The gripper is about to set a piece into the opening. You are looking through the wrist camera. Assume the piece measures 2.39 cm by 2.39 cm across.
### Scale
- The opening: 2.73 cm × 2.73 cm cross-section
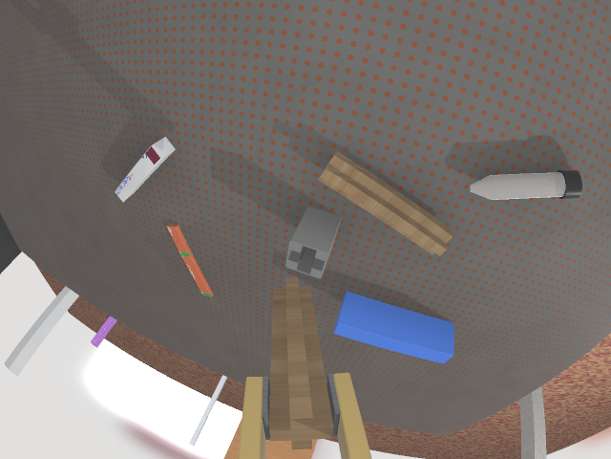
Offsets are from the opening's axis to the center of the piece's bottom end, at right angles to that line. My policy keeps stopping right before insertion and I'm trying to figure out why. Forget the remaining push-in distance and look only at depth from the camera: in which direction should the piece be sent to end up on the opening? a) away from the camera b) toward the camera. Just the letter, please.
a
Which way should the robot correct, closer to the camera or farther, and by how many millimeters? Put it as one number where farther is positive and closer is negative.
+2.8 mm
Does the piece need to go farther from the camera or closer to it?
Farther from the camera, by 2.8 mm.
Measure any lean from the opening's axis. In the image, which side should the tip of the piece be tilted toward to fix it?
Right
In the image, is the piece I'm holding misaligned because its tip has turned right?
No
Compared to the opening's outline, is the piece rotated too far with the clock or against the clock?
against
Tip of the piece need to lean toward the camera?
Yes
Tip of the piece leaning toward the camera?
No
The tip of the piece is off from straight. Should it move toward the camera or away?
toward
